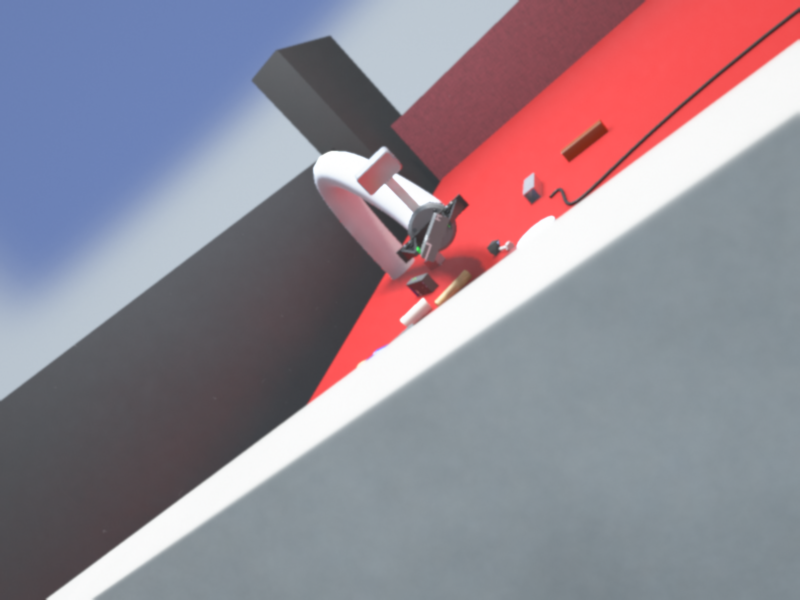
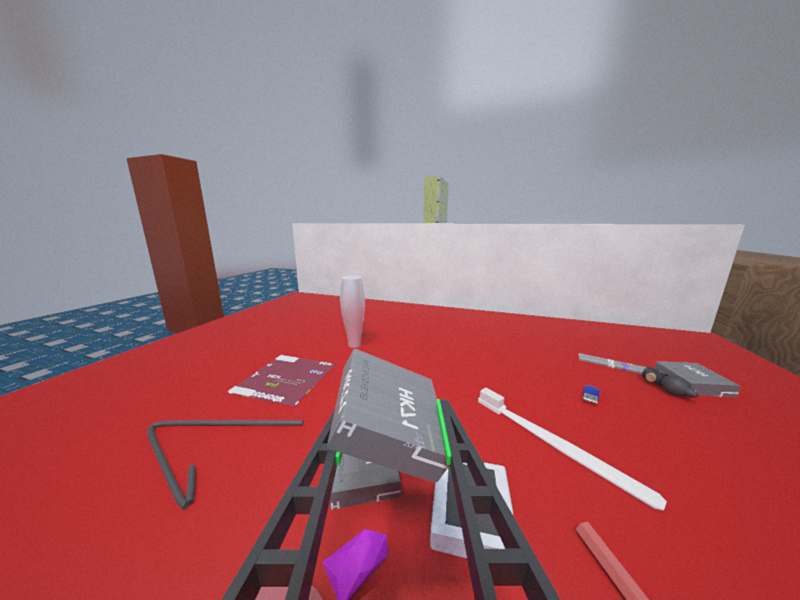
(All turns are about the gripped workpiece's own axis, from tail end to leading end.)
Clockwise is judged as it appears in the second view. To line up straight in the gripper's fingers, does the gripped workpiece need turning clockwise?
no
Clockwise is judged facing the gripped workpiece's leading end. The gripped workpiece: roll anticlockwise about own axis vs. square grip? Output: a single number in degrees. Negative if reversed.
27
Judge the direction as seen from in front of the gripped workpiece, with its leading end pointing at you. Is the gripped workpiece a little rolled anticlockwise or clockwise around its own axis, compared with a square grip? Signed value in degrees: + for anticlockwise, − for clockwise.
27
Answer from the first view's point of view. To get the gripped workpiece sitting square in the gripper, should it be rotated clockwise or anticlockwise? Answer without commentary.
clockwise
